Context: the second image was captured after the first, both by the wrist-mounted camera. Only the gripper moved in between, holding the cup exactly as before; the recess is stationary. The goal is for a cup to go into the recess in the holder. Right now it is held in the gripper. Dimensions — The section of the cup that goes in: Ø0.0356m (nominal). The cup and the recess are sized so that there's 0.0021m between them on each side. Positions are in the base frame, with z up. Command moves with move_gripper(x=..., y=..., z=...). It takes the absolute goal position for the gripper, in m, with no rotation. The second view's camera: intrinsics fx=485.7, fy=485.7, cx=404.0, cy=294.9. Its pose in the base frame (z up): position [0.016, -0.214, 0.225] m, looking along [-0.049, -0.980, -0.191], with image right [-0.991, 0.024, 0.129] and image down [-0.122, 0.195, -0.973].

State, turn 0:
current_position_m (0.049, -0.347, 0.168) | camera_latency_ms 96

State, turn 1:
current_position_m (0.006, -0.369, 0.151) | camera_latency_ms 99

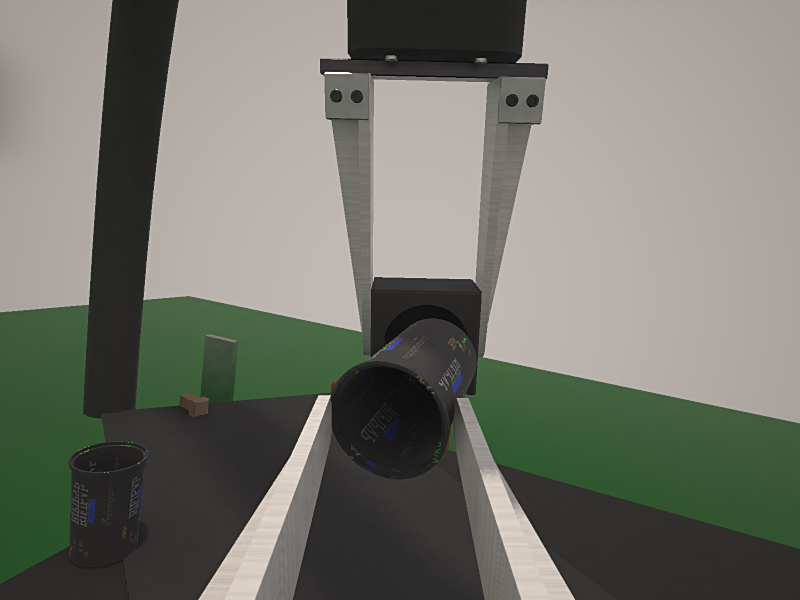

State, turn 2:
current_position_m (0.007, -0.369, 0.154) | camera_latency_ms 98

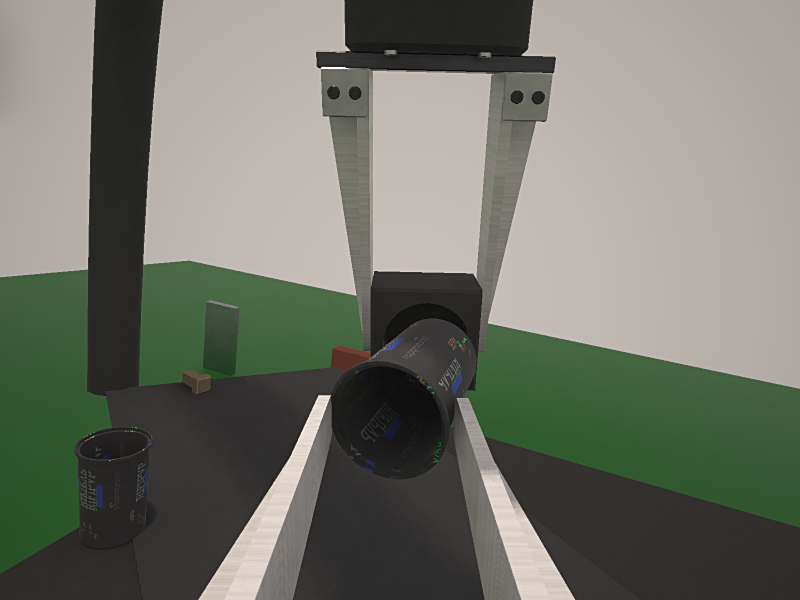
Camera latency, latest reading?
98 ms
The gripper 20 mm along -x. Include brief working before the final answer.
Now at (0.007, -0.369, 0.154)
Move by (-0.020, 0.000, 0.000)
x: 0.007 - 0.020 = -0.013
y: -0.369 + 0.000 = -0.369
z: 0.154 + 0.000 = 0.154
Answer: move_gripper(x=-0.013, y=-0.369, z=0.154)
